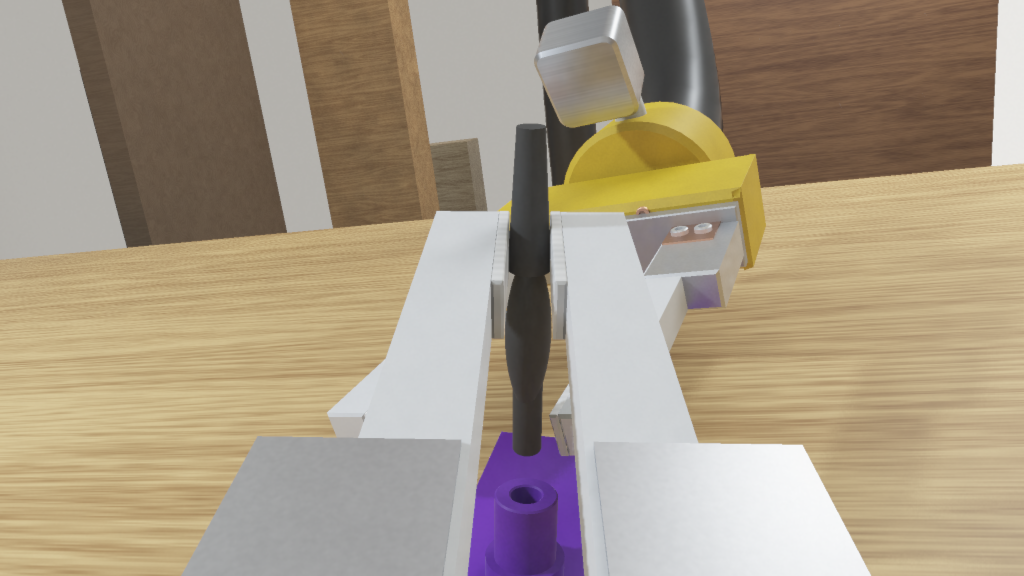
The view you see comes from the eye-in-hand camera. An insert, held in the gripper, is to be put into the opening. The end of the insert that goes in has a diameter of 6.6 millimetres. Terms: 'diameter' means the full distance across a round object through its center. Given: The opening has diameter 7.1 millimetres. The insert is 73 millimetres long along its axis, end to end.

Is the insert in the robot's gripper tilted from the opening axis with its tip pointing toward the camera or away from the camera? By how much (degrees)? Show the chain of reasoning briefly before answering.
If it were straight, the insert would be seen about 61° from end-on
It's seen about 53° from end-on
Its back end leans 61 - 53 = 8° toward the camera, so its tip points away from the camera
Answer: Away, 8 degrees

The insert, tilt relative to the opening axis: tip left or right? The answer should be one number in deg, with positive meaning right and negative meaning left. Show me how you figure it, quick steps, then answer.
Tip at (526, 447)
50 mm back along its center line: (529, 242)
If it were straight, that would be at (531, 232)
The difference has a component of 1.8 px left
At about 4.91 px/mm, that's 1.8 / 4.91 = 0.4 mm
Its back end leans asin(0.4 / 50) = 0° that way
Answer: 0

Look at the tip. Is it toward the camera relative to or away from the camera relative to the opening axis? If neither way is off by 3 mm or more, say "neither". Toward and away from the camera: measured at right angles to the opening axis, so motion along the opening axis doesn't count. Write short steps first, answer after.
Tip at (526, 447), opening at (526, 494)
Gap along the axis ≈ 9.1 mm
Pushed straight in, it lands at (526, 483)
Its miss has a component of 10.9 px away from the camera
Scale that way ≈ 2.4 px/mm
Offset = 10.9 / 2.4 = 4.5 mm
Answer: Away
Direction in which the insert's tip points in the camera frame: [0.00, 0.91, 0.41]
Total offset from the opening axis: 4.6 mm
